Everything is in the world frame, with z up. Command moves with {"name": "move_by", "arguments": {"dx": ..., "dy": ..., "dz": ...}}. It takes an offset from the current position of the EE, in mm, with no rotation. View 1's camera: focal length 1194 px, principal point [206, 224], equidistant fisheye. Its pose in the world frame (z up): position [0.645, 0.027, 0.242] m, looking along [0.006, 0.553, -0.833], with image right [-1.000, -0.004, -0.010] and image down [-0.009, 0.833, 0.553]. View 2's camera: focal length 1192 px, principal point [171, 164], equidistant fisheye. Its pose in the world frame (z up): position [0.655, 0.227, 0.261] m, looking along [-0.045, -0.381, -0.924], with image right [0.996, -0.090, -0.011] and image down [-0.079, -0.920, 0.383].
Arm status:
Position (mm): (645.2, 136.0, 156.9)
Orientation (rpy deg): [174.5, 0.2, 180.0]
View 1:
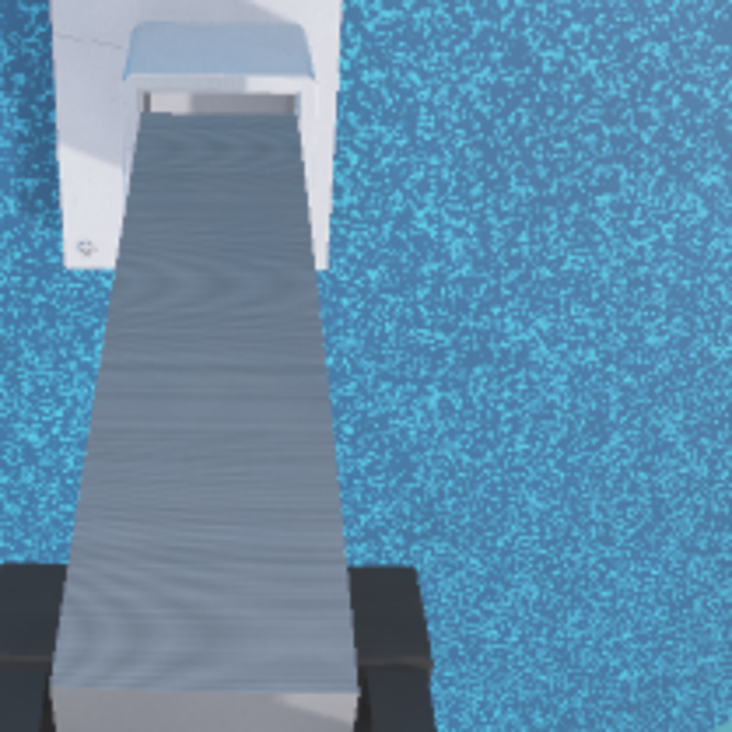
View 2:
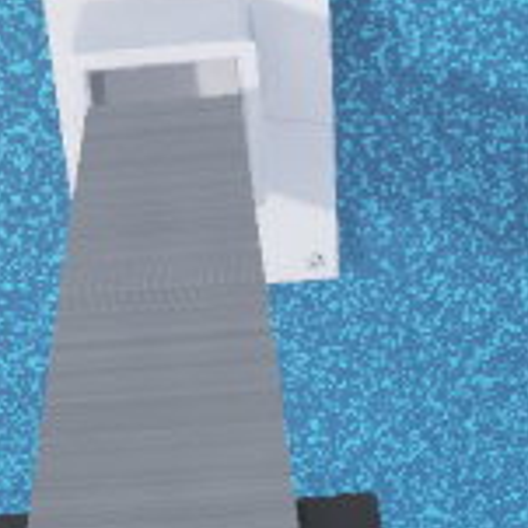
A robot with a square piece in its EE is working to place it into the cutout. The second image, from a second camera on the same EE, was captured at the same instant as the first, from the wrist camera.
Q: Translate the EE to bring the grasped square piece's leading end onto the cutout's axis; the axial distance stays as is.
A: {"name": "move_by", "arguments": {"dx": 0.1, "dy": 1.5, "dz": 0.1}}
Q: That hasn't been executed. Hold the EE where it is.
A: {"name": "move_by", "arguments": {"dx": 0.0, "dy": 0.0, "dz": 0.0}}
